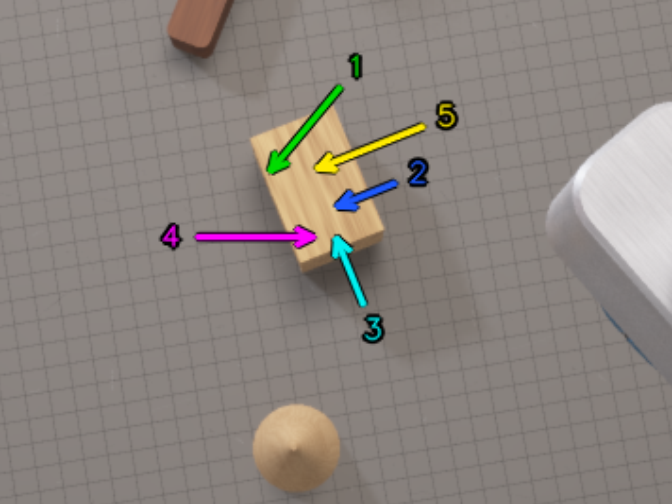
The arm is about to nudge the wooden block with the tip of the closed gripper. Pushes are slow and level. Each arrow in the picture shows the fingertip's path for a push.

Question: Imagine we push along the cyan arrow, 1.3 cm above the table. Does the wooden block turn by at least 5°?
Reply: No
